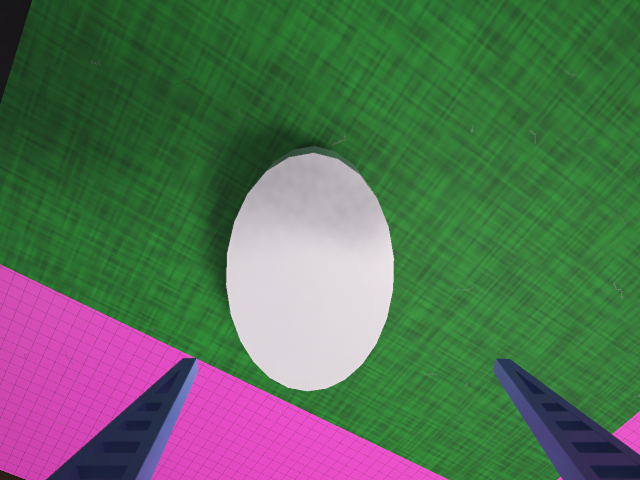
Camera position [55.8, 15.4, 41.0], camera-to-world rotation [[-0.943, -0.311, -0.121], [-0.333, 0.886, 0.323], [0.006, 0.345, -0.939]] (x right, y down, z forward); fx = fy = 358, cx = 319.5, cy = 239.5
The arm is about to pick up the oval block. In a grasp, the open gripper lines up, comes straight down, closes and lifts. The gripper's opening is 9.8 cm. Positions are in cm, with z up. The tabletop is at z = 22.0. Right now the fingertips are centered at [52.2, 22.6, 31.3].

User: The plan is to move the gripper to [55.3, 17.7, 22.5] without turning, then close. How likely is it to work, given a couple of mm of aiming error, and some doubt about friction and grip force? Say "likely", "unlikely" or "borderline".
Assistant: unlikely

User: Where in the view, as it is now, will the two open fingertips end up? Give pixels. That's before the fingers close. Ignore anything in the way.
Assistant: [213, 156] and [407, 157]

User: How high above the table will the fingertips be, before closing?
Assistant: 0.5 cm

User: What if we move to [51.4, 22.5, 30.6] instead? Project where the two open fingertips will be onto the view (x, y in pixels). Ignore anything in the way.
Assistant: [228, 353] and [508, 354]

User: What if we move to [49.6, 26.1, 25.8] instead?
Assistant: [267, 358] and [457, 359]

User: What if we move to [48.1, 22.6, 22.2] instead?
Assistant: [316, 278] and [484, 279]

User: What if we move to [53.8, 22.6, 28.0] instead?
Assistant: [184, 300] and [423, 301]
